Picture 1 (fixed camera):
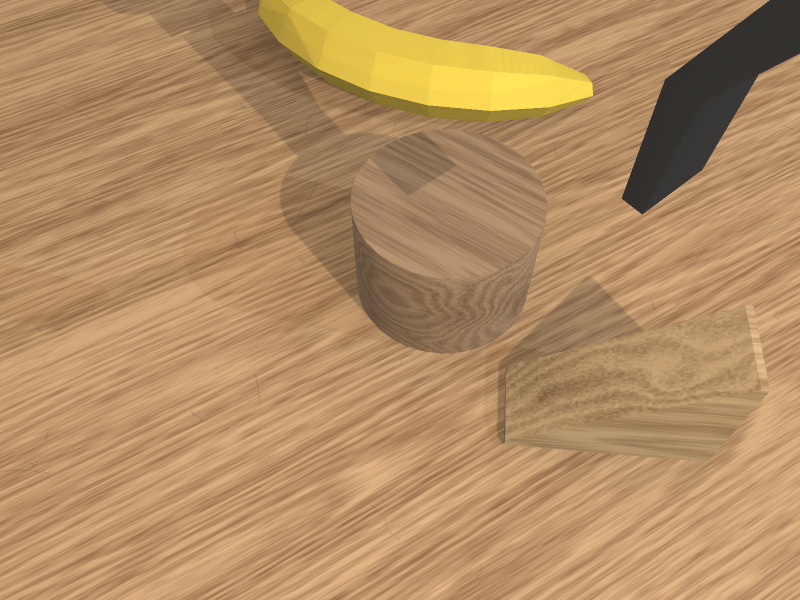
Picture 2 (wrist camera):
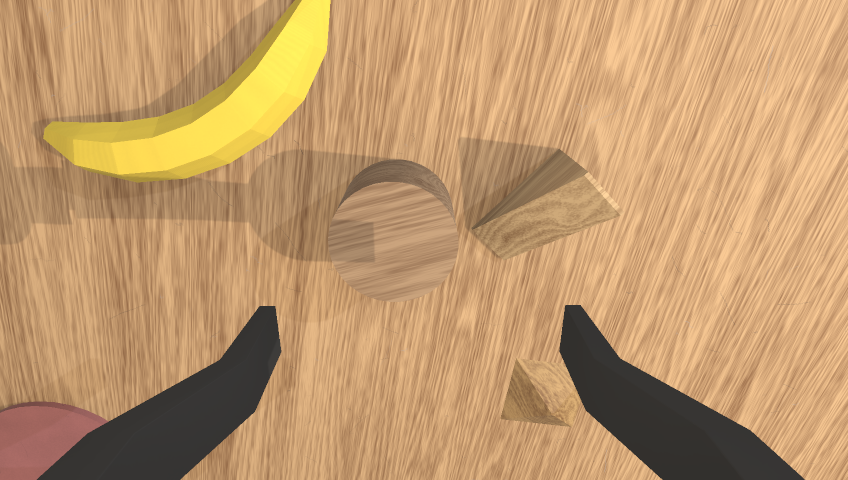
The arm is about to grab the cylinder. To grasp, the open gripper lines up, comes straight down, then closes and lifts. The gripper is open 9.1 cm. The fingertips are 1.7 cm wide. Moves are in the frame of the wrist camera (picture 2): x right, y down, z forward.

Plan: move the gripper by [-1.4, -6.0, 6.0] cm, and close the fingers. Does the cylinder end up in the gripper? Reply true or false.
false

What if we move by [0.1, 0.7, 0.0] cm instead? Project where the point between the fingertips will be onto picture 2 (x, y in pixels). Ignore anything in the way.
[423, 351]

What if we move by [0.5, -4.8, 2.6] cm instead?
[434, 189]

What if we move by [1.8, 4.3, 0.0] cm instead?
[475, 461]

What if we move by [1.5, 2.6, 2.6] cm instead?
[460, 386]

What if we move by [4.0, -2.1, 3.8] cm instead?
[521, 258]

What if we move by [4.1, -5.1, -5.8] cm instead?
[620, 128]
